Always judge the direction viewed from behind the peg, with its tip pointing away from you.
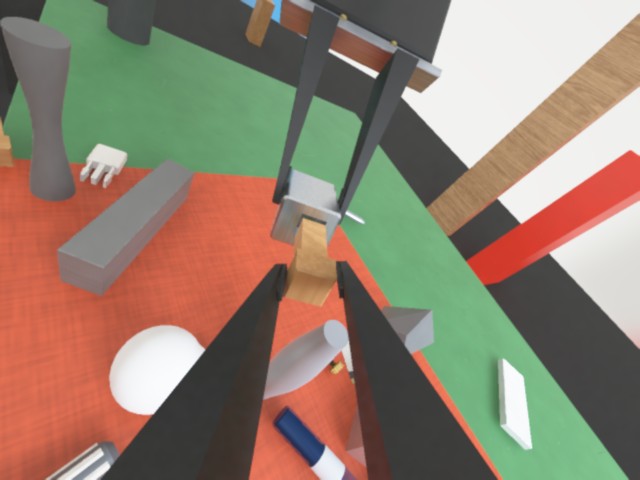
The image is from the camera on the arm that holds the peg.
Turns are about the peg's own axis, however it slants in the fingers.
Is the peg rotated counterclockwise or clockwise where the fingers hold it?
Clockwise
